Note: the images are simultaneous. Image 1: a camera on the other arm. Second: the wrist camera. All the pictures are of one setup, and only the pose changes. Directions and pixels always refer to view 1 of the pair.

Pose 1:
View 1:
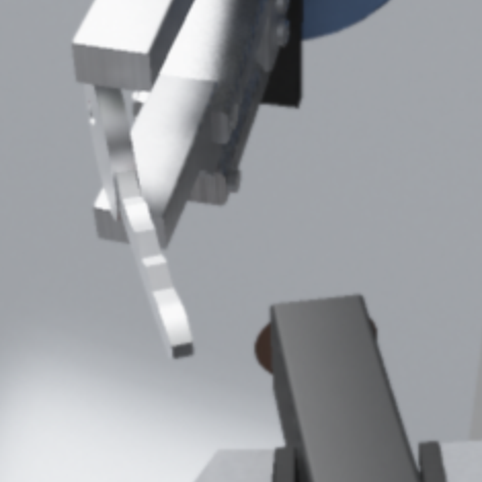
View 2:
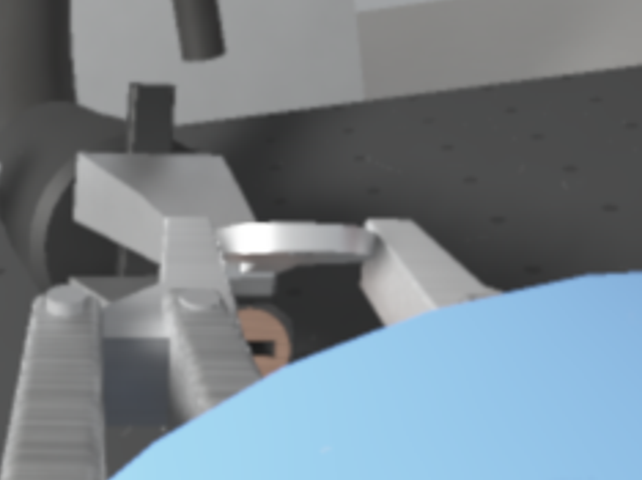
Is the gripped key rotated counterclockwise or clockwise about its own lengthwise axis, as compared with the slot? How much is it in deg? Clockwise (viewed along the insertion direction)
0°

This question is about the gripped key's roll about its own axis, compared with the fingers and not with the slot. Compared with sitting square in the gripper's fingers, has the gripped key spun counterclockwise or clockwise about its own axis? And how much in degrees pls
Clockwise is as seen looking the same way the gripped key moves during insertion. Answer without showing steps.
0°

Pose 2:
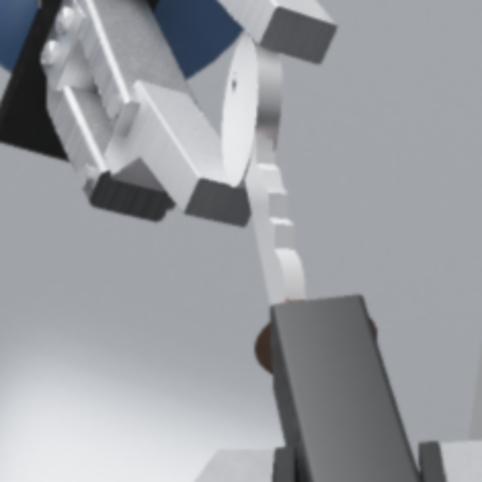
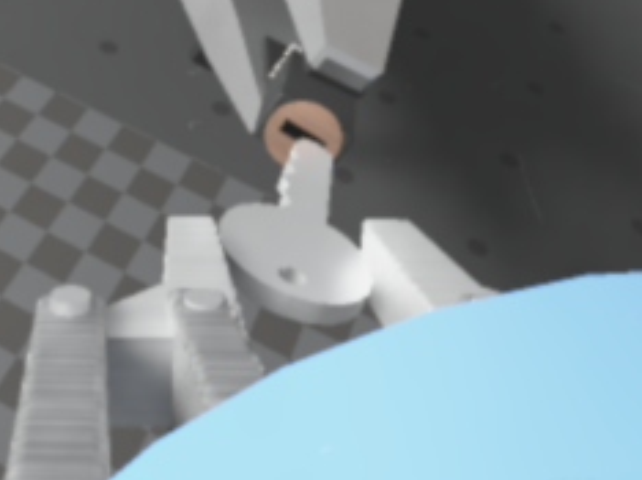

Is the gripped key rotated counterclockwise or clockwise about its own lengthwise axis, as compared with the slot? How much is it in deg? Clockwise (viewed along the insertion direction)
13° counterclockwise

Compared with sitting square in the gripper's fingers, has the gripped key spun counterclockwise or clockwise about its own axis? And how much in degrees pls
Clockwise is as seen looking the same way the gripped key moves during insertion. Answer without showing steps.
14° clockwise

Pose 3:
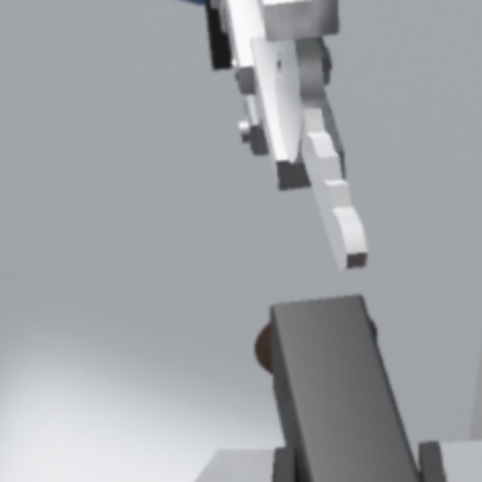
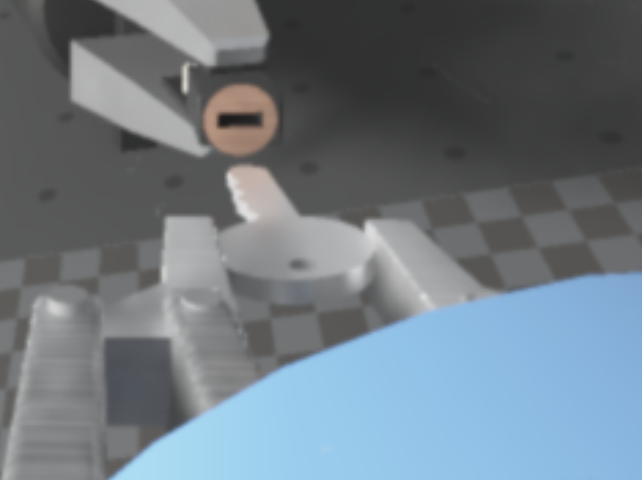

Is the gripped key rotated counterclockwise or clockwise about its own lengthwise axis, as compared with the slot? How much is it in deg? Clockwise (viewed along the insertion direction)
3° counterclockwise

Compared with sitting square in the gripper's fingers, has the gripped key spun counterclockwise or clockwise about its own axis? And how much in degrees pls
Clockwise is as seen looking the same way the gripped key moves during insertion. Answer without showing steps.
6° counterclockwise

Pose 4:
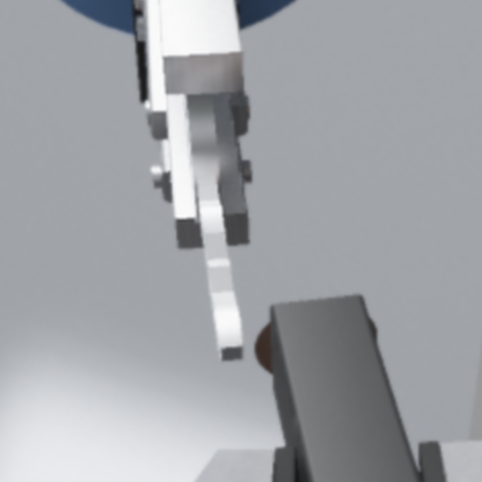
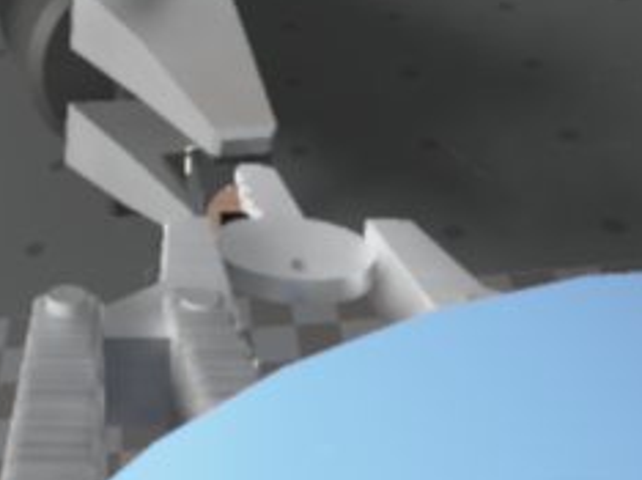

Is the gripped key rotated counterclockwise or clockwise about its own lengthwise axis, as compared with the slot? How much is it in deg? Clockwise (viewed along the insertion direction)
0°

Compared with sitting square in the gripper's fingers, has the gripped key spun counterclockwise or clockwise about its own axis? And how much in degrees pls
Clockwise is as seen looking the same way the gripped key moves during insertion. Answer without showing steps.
0°
